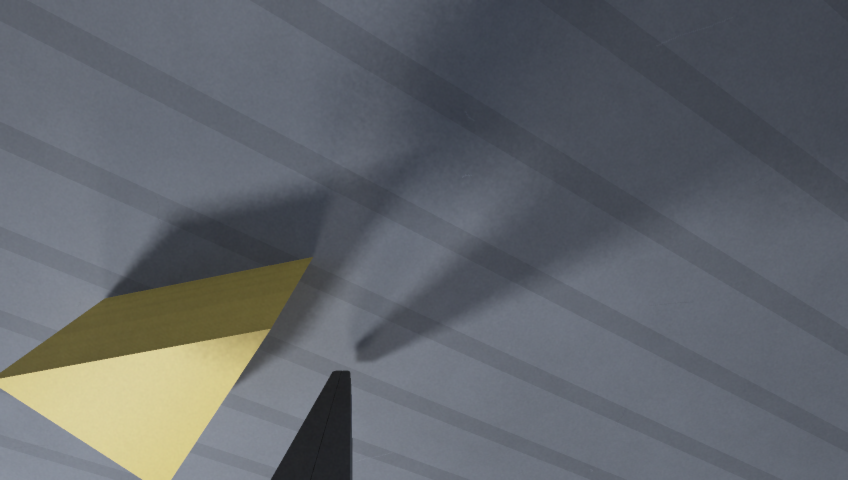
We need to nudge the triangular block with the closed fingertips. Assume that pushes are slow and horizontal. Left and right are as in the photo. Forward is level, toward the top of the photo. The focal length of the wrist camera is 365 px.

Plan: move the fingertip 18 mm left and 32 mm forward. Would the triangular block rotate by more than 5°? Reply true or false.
true

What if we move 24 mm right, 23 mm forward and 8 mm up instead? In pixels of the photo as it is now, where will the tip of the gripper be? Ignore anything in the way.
[421, 334]

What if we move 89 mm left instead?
[49, 378]
